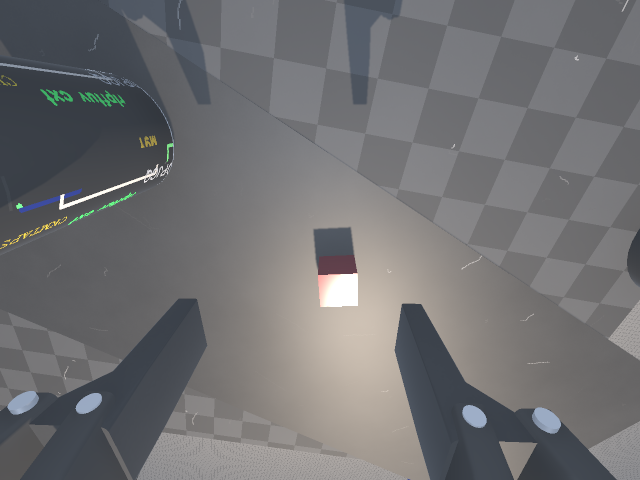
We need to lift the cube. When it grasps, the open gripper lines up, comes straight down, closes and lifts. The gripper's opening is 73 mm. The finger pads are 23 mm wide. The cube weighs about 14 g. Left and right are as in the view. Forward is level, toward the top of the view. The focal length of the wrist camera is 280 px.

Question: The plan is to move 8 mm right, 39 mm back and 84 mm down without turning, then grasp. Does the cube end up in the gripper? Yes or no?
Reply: Yes

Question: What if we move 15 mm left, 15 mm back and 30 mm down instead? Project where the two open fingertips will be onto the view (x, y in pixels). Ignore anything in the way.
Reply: [202, 303] and [349, 307]

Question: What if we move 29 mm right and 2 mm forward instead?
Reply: [278, 320] and [479, 326]

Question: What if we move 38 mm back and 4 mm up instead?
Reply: [214, 401] and [389, 406]

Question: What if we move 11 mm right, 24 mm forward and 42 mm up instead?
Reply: [151, 376] and [518, 387]

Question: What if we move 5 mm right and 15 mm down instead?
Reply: [229, 299] and [402, 303]

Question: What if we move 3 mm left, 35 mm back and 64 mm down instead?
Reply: [248, 296] and [363, 299]
